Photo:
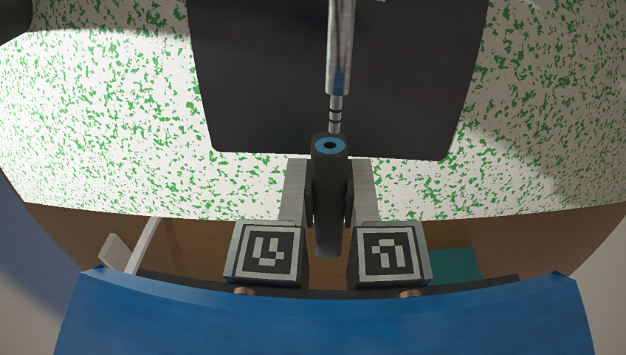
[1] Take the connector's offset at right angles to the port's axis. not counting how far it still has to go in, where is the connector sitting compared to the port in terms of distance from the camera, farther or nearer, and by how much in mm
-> farther, 1 mm

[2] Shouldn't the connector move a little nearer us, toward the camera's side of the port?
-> Yes

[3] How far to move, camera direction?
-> 1 mm toward the camera.

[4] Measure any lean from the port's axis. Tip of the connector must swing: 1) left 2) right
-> 2

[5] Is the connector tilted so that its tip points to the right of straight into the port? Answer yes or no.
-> no

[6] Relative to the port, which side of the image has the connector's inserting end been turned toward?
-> Left

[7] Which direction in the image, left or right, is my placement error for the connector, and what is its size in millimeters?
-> Right, 1 mm

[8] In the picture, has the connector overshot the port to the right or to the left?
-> It has overshot to the right.
